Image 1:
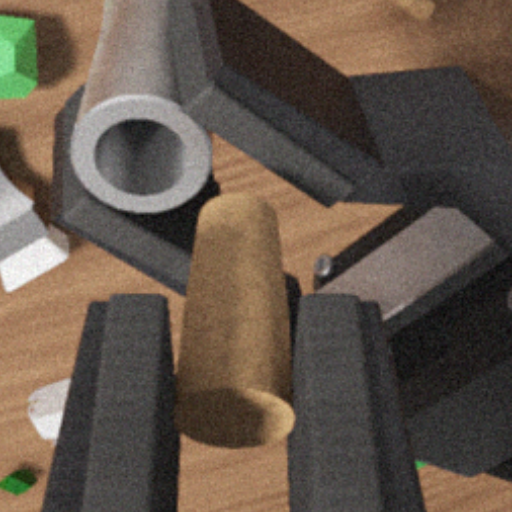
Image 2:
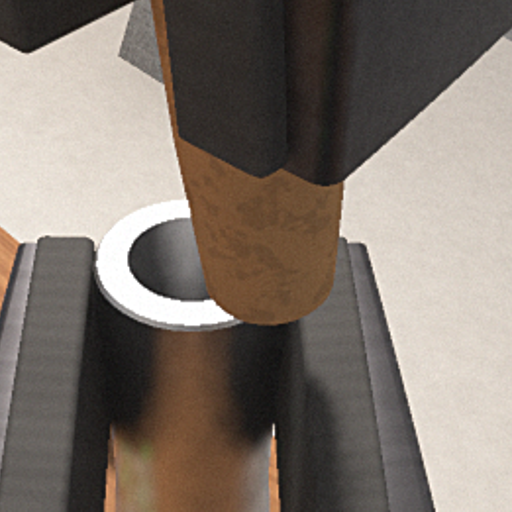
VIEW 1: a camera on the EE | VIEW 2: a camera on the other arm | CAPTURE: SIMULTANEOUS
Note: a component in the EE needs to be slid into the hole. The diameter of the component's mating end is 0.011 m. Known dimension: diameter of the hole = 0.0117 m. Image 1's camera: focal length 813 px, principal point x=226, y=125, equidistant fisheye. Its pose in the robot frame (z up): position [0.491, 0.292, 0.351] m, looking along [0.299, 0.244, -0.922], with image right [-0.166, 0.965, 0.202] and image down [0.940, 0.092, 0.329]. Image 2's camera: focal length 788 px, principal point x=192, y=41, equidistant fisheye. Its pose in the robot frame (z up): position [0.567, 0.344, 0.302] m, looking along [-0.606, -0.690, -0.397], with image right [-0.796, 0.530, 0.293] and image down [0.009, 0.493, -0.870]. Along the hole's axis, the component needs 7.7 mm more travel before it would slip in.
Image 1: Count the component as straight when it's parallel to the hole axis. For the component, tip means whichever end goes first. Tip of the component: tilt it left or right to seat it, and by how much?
Left by 2°
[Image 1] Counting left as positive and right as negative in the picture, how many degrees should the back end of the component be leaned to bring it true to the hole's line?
-2°
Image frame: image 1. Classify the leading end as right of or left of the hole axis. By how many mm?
Right, 12.0 mm
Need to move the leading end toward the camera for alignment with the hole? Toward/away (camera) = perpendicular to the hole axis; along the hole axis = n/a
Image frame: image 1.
Yes
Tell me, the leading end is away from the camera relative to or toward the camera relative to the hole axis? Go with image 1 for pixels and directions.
Away
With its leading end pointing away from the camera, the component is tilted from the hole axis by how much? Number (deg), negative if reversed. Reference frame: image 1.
-6
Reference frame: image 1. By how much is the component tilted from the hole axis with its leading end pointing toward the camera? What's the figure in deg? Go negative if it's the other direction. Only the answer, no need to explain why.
6
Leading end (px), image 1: x=238, y=221
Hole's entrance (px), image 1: x=140, y=158
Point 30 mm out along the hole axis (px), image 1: x=117, y=341
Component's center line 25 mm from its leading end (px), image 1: x=233, y=404
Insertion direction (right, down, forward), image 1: [-0.01, -0.54, 0.84]
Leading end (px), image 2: x=269, y=276
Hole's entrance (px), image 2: x=192, y=256
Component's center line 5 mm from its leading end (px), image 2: x=267, y=226
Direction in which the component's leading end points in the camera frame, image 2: [0.10, 0.88, 0.47]
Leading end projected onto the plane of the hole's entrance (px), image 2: x=264, y=347
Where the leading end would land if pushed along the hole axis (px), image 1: x=236, y=182
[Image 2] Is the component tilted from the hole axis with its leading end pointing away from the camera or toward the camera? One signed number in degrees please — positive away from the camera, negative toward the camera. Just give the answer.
3
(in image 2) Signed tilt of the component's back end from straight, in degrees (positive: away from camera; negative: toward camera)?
-3°
